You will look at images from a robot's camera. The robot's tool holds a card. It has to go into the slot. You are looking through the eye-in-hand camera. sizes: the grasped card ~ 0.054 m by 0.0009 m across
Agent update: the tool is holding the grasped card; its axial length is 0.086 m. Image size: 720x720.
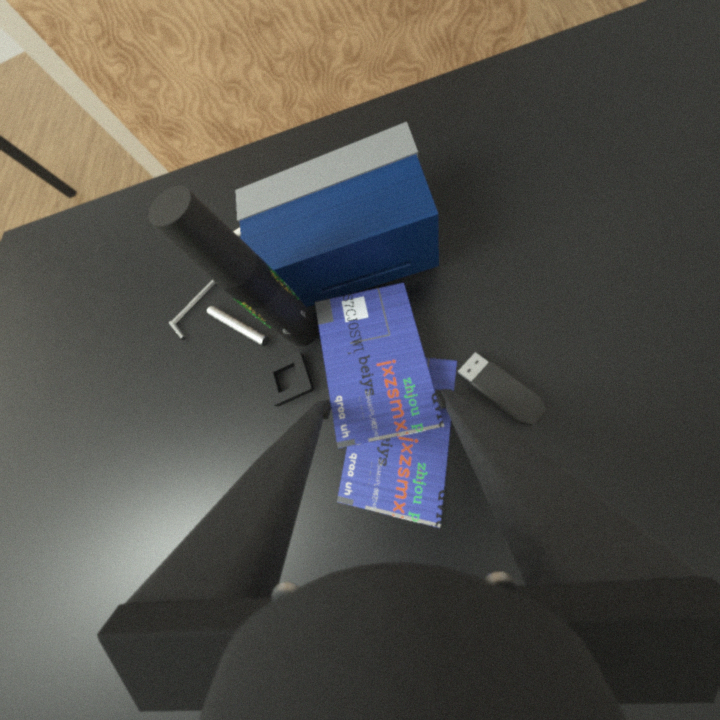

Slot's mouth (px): [364, 277]
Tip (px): [359, 292]
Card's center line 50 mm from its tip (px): [376, 370]
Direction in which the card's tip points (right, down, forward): [-0.18, -0.92, 0.35]
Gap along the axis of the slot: 9.4 mm
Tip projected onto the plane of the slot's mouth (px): [356, 279]
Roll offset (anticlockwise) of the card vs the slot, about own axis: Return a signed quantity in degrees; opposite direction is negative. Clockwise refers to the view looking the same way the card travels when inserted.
-9
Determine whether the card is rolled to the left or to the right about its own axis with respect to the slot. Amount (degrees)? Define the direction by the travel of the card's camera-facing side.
Right, 9 degrees
